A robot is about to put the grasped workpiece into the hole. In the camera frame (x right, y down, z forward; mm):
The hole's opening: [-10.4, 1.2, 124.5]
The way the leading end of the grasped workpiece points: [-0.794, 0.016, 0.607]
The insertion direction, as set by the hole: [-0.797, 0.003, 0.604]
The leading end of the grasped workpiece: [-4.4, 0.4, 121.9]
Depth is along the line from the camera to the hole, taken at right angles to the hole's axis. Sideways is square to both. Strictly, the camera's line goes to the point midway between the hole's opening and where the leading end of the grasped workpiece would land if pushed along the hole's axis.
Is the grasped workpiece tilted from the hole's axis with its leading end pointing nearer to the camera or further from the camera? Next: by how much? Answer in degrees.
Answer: 0.2° further
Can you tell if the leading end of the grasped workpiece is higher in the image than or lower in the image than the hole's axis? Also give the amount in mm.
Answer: 0.8 mm higher
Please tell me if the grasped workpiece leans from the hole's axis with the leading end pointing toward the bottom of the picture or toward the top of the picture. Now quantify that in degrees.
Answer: 0.8° down
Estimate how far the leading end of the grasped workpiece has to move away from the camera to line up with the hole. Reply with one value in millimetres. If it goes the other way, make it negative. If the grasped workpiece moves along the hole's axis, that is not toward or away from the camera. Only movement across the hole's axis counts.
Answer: -1.5
